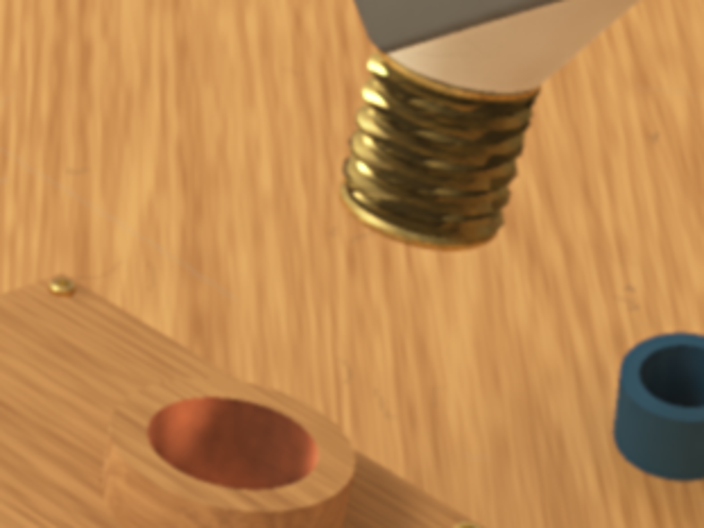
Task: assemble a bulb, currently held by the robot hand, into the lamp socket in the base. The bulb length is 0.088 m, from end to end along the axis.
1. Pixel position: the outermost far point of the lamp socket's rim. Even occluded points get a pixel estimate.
(243, 400)
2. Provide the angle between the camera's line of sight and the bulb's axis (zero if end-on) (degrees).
65.9
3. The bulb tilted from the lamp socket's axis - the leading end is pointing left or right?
left
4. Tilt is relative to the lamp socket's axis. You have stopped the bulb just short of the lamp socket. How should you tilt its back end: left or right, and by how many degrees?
Left, 2.5°
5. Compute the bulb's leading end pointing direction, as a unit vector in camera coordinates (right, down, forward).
[-0.23, 0.79, 0.56]
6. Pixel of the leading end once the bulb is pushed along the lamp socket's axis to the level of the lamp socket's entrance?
(376, 406)
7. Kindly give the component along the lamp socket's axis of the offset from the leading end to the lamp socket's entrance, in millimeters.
34.1
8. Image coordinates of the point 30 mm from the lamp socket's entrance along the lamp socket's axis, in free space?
(264, 267)
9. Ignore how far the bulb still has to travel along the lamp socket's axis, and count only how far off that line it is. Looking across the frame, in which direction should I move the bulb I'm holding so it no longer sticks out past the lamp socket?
To the left.
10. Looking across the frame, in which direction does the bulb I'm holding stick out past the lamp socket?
To the right.
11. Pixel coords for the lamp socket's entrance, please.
(233, 442)
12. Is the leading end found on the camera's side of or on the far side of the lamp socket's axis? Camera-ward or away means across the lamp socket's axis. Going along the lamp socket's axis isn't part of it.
far side
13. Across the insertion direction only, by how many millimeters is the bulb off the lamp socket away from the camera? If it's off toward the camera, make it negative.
+19.5 mm
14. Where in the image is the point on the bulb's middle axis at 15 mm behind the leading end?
(442, 122)
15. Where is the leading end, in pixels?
(417, 213)
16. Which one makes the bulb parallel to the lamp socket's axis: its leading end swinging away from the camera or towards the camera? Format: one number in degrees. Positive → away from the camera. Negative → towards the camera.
0.8
